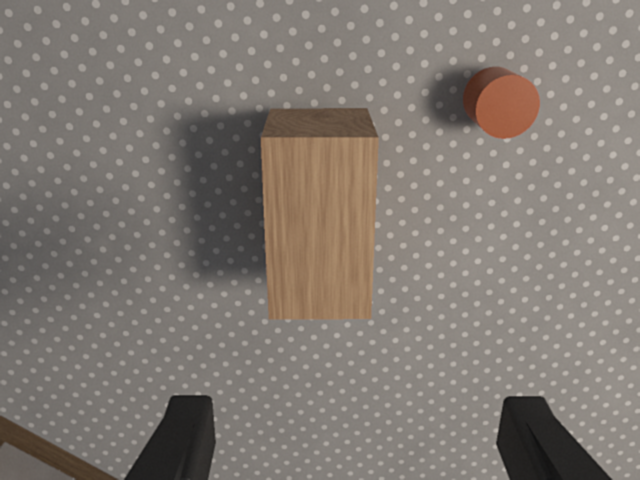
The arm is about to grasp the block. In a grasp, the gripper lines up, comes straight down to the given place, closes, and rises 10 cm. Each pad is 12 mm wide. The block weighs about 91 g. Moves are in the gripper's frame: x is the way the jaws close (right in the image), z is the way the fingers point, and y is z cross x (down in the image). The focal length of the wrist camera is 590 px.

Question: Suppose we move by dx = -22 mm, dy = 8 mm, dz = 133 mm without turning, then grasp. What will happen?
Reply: A finger hits the block on the way in.
